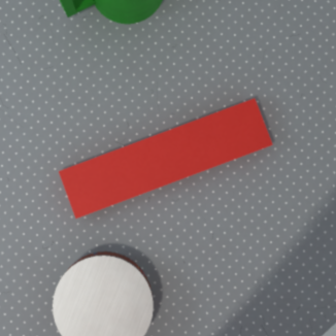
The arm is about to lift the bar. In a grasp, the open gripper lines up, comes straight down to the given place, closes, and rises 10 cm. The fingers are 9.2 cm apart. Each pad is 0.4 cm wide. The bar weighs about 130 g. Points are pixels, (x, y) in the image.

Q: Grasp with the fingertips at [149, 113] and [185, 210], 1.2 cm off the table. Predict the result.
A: It's held firmly, and lifts cleanly.
